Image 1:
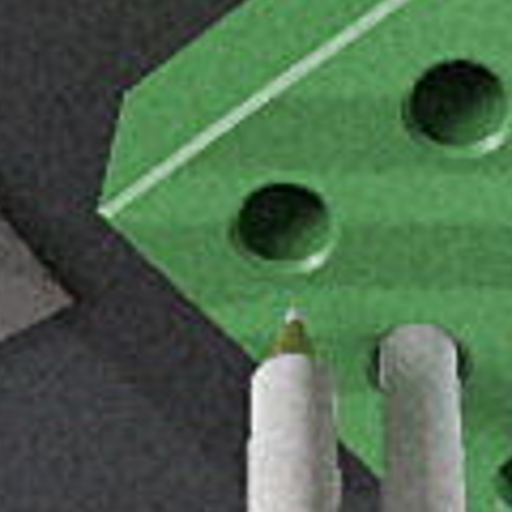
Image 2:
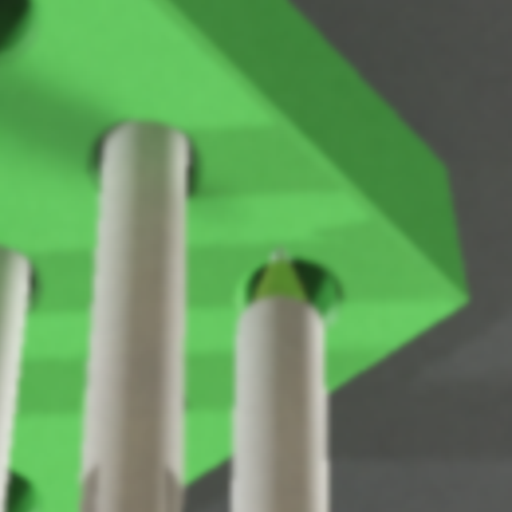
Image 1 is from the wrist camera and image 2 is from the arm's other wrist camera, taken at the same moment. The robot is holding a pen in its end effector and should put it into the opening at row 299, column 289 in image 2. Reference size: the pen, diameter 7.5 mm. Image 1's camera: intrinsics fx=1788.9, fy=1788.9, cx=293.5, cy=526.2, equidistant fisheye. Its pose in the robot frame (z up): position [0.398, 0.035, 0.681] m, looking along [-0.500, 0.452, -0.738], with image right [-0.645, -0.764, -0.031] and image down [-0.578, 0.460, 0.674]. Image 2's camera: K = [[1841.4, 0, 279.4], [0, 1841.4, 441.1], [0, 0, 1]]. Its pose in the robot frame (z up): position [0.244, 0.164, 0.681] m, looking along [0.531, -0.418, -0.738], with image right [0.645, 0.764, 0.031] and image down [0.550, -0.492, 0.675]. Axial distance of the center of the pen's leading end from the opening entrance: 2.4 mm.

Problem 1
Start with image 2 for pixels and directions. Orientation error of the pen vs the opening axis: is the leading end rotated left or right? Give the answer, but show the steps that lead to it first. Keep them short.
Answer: Leading end at (279, 249)
30 mm back along its center line: (279, 471)
If it were straight, that would be at (291, 471)
The difference has a component of 11.5 px left
At about 12.36 px/mm, that's 11.5 / 12.36 = 0.9 mm
Its tail end leans asin(0.9 / 30) = 2° that way, so its leading end points right
Final answer: Right
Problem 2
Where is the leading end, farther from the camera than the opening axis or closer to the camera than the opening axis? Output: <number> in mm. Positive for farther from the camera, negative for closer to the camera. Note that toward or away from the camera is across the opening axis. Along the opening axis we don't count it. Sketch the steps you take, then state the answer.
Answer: Image 2: leading end at (279, 249), opening at (289, 299)
Image 1: leading end at (293, 310), opening at (283, 228)
Let g be the gap along the axis, d the offset away from image 2's camera, and s the offset to the right in image 2
s ≈ -0.7 mm
In image 2 it looks -4.7 mm out along the axis: 0.62 g + 0.79 d = -4.7
In image 1 it looks 7.7 mm out along the axis: 0.54 g - 0.84 d + 0.09 s = 7.7
Solving: g = 2.3 mm, d = -7.8 mm
Final answer: -7.8
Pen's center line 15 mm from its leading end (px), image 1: (293, 409)
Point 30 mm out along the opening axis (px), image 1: (270, 431)
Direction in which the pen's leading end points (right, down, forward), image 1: [0.00, -0.67, 0.74]
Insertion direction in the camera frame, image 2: [-0.03, -0.67, 0.74]
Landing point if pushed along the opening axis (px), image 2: (279, 234)
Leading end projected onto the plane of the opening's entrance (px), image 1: (294, 296)
